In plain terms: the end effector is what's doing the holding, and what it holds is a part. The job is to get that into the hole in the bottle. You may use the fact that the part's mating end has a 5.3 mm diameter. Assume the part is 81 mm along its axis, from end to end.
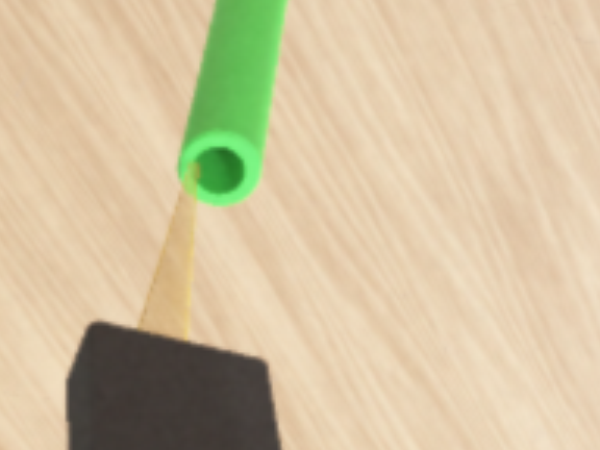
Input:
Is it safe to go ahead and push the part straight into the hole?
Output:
Not yet. Tilt the part's back end 4.7° away from the viewer, pivoting on its tip. Move the part 2.8 mm to the right and 0.9 mm away from the viewer. Then slide it straight in.
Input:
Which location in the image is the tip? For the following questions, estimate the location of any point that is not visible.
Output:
[193, 166]
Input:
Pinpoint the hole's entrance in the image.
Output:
[218, 170]
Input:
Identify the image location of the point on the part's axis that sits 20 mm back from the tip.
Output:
[177, 250]
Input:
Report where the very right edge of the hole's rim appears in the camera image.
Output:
[245, 175]
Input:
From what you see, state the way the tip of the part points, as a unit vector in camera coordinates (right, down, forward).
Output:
[0.16, -0.59, 0.79]
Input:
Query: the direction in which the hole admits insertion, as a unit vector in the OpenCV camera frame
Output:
[0.18, -0.65, 0.74]
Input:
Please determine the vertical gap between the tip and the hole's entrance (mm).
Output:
1.6
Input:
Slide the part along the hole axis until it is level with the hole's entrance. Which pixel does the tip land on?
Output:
[195, 158]
